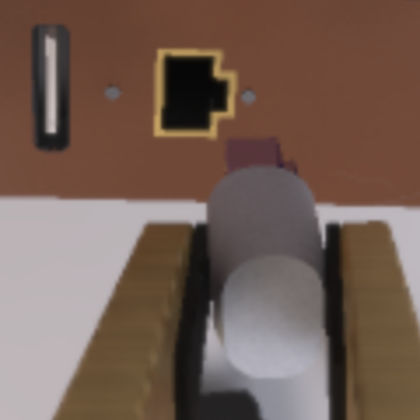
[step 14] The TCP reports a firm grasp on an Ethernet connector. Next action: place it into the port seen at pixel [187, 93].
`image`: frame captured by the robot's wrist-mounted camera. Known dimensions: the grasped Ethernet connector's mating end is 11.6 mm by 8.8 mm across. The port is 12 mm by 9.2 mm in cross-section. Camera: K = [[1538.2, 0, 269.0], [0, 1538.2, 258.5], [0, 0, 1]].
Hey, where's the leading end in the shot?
[252, 178]
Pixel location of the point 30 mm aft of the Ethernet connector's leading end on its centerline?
[270, 296]
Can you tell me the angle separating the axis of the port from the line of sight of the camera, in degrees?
30 degrees
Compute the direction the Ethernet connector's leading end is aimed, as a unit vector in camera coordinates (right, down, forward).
[-0.08, -0.48, 0.87]
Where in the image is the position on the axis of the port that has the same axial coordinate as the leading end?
[190, 179]
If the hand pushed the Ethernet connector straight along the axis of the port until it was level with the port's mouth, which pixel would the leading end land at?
[244, 93]
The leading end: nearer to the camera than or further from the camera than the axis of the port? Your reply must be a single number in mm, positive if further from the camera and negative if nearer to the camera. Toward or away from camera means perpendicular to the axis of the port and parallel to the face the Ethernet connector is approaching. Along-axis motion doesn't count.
0.5
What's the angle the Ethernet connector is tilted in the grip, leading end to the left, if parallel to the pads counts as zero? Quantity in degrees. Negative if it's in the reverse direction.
5
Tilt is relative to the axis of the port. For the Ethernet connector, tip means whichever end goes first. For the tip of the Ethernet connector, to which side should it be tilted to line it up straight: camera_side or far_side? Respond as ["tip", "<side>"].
["tip", "camera_side"]
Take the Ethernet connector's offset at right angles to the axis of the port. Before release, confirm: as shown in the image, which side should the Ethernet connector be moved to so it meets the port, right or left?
Left
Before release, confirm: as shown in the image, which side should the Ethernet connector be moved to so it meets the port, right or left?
Left
